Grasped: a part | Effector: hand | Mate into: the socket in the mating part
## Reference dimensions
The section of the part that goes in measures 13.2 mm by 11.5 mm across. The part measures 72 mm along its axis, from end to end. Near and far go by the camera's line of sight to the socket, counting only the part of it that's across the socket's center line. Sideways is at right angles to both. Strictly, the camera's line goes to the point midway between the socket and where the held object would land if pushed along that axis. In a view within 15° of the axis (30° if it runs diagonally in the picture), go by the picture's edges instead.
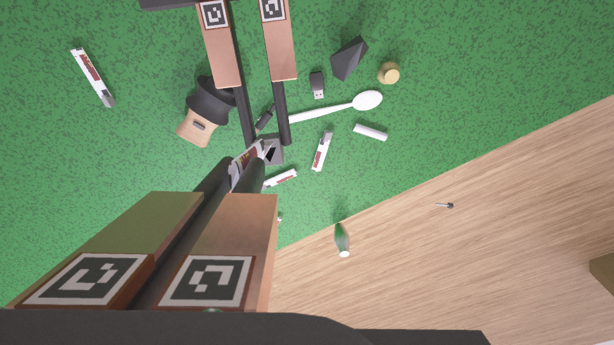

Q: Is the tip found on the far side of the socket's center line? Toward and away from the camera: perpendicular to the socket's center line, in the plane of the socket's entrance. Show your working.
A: Tip at (265, 145), socket at (268, 152)
Gap along the axis ≈ 13.5 mm
Pushed straight in, it lands at (267, 141)
Its miss has a component of 10.0 px towards the camera
Scale that way ≈ 1.22 px/mm
Offset = 10.0 / 1.22 = 8.2 mm
=> No
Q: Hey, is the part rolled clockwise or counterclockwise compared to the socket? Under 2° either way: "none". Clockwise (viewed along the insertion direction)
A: Clockwise
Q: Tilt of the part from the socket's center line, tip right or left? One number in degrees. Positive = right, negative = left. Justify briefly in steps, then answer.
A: Tip at (265, 145)
50 mm back along its center line: (246, 164)
If it were straight, that would be at (254, 168)
The difference has a component of 9.4 px left
At about 1.82 px/mm, that's 9.4 / 1.82 = 5.2 mm
Its back end leans asin(5.2 / 50) = 6° that way, so its tip points right
=> 6
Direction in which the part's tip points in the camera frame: [0.07, -0.30, 0.95]
